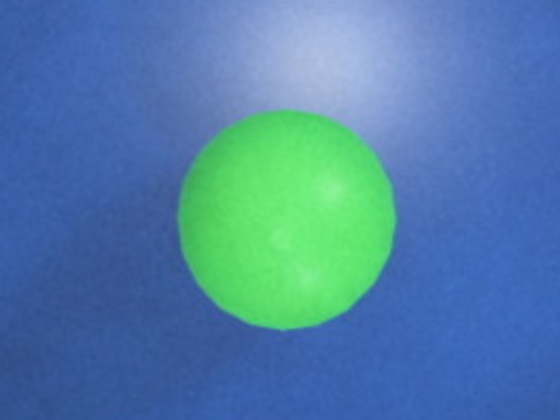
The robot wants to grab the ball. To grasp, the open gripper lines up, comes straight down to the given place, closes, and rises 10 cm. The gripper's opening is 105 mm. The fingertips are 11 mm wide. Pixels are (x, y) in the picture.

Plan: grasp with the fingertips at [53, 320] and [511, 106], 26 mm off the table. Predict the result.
It's held firmly, and lifts cleanly.
